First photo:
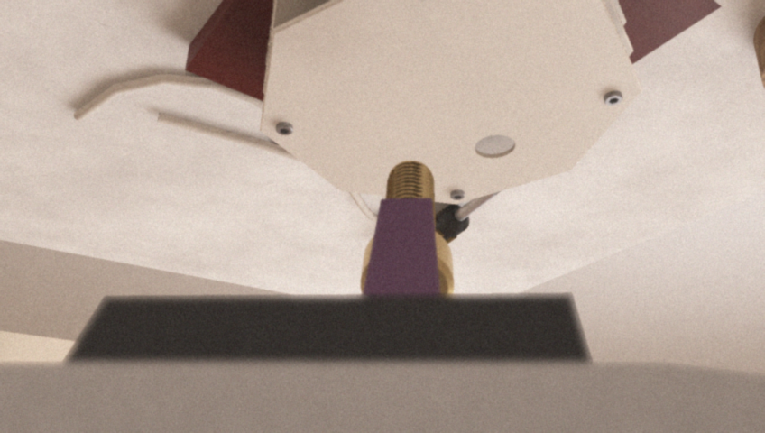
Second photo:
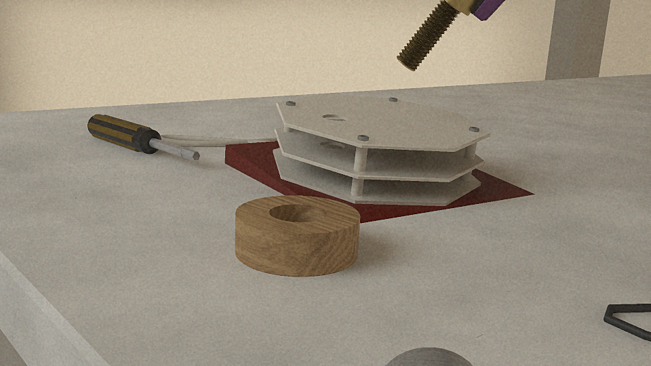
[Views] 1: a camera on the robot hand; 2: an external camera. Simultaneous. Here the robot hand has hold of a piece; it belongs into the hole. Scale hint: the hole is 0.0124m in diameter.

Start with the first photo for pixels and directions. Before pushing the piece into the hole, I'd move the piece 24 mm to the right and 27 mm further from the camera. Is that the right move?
No. Tilt the piece's tail end 30.5° further from the camera, pivoting on its tip. Then make that move, and push it straight in.
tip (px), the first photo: (410, 180)
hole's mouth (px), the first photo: (494, 146)
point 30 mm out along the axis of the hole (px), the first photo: (504, 235)
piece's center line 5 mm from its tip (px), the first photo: (410, 189)
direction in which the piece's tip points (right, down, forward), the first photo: [0.05, -0.52, 0.85]
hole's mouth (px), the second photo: (335, 117)
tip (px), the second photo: (405, 64)
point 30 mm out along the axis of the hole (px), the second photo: (341, 54)
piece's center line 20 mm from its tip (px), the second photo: (431, 31)
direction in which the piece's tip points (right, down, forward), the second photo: [-0.57, 0.72, 0.39]
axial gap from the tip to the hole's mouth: 26 mm
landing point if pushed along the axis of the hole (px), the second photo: (398, 116)
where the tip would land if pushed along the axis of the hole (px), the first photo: (407, 97)

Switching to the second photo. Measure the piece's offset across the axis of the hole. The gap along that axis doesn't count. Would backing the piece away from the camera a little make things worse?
Yes
